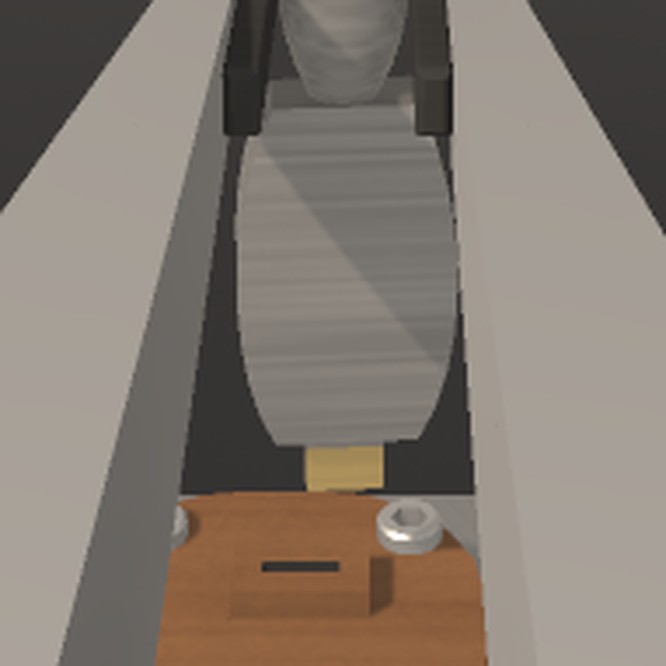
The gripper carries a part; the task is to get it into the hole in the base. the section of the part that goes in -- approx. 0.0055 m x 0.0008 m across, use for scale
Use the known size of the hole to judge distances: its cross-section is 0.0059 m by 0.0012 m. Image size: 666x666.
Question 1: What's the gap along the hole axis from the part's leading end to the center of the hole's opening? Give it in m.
0.0083 m
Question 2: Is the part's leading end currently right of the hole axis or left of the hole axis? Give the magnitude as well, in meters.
0.0033 m right
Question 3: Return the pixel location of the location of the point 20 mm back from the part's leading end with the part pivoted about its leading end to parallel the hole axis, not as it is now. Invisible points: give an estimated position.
[343, 234]
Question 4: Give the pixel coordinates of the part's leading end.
[344, 486]
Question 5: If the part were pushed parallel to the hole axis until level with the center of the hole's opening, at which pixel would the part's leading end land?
[345, 586]
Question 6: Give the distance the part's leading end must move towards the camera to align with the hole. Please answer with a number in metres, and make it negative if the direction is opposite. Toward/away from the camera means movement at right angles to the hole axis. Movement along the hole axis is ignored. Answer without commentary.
-0.0023
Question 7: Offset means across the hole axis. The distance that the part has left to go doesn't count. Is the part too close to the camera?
Yes.
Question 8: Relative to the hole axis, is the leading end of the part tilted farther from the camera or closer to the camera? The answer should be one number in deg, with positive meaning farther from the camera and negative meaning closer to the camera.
-3
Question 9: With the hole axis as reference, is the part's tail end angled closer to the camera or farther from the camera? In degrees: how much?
3 degrees farther
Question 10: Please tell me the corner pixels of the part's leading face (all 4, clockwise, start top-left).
[305, 485], [382, 481], [383, 488], [306, 491]
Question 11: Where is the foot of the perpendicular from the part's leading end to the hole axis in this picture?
[299, 468]
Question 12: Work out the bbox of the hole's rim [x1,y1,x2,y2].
[260, 561, 340, 572]
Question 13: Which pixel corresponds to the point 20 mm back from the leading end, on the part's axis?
[343, 228]
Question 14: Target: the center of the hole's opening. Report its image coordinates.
[300, 566]
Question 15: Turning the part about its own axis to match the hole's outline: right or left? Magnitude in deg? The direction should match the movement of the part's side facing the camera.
5 degrees left
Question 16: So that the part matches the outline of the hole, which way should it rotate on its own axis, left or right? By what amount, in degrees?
5 degrees left
